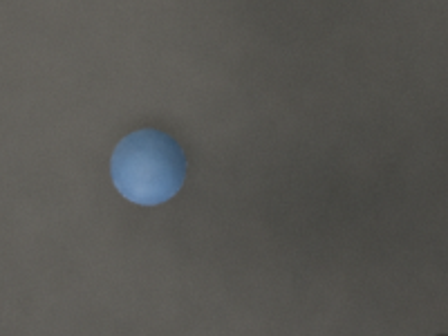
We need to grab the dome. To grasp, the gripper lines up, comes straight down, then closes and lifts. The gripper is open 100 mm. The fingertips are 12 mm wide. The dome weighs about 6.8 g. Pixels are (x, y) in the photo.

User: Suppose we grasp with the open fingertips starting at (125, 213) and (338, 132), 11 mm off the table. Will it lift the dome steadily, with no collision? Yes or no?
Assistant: No
